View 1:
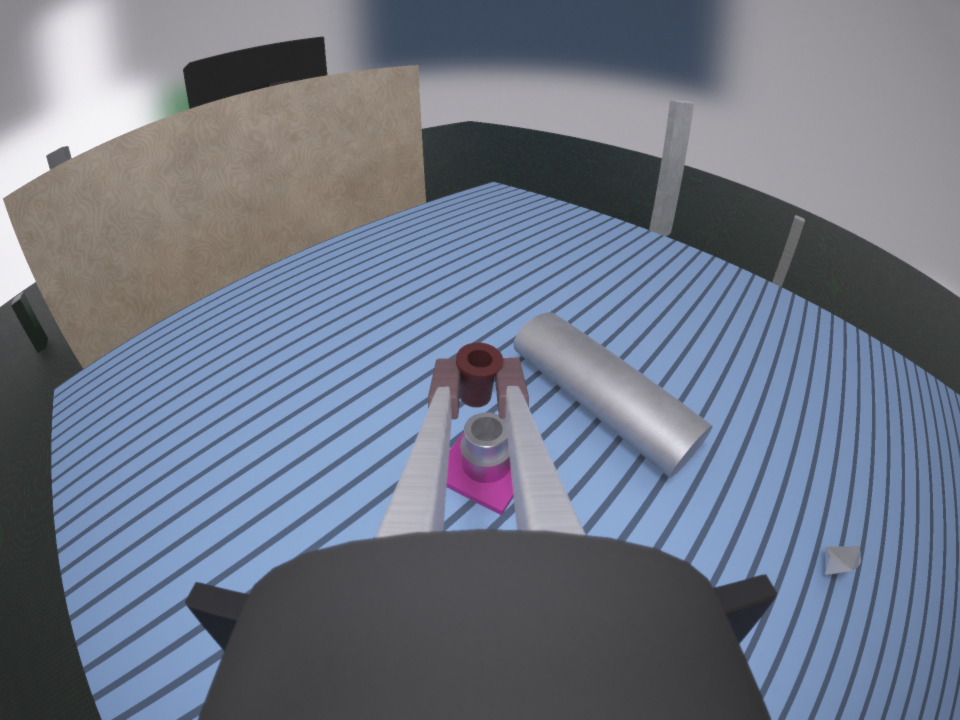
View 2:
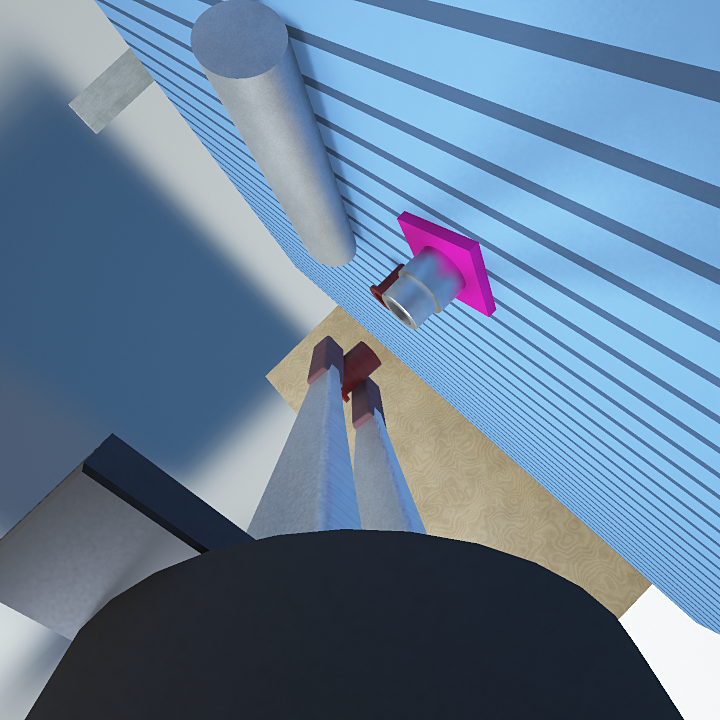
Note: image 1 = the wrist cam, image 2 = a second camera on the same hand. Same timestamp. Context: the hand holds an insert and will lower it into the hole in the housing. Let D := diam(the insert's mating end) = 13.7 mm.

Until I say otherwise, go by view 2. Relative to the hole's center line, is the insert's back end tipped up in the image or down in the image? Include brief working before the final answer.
Tip at [370, 353]
10 mm back along its center line: [353, 368]
If it were straight, that would be at [354, 369]
The difference has a component of 1.5 px up in the image
At about 2.31 px/mm, that's 1.5 / 2.31 = 0.6 mm
Its back end leans asin(0.6 / 10) = 3° that way, so its tip points down in the image
So: Up

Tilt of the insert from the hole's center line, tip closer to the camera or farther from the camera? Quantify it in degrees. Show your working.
If it were straight, the insert would be seen about 85° from end-on
It's seen about 79° from end-on
Its back end leans 85 - 79 = 6° closer to the camera, so its tip points farther from the camera
So: Farther, 6°

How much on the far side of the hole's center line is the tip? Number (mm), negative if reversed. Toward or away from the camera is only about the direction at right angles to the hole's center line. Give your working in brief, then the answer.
View 2: tip at [370, 353], hole at [398, 312]
View 1: tip at [475, 395], hole at [486, 428]
Let g be the gap along the axis, d the offset away from view 2's camera, and s the offset downward in view 2
s ≈ 4.0 mm
In view 2 it looks 20.7 mm out along the axis: 0.98 g + 0.21 d = 20.7
In view 1 it looks 14.4 mm out along the axis: 0.64 g + 0.72 d - 0.26 s = 14.4
Solving: g = 20.4 mm, d = 3.3 mm
So: +3.3

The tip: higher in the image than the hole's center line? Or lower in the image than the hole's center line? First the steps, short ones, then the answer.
Tip at [370, 353], hole at [398, 312]
Gap along the axis ≈ 20.4 mm
Pushed straight in, it lands at [404, 320]
Its miss has a component of 9.3 px down in the image
Scale that way ≈ 2.31 px/mm
Offset = 9.3 / 2.31 = 4.0 mm
So: Lower

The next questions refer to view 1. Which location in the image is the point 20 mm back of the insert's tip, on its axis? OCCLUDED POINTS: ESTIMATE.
[479, 362]

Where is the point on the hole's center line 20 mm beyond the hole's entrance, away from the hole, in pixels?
[486, 398]

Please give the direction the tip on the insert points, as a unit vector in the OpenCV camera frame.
[-0.09, 0.70, 0.71]

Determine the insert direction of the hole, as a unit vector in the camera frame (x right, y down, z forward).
[0.01, 0.76, 0.65]

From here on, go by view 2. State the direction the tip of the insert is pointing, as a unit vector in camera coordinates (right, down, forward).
[0.75, -0.65, 0.13]

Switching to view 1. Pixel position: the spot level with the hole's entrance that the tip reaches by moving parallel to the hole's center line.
[476, 425]

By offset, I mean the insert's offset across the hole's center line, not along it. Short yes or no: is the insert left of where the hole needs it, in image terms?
Yes
